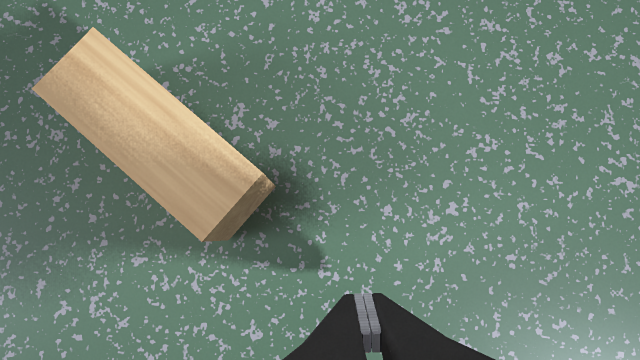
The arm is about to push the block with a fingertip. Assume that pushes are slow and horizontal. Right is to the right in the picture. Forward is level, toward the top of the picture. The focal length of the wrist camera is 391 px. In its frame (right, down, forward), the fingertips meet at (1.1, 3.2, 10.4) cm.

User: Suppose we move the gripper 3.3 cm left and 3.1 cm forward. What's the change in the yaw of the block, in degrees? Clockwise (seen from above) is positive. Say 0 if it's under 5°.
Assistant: 0

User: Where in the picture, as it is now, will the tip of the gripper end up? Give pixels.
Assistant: (241, 187)

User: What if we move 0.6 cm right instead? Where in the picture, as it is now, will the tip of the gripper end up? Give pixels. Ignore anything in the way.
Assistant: (385, 301)
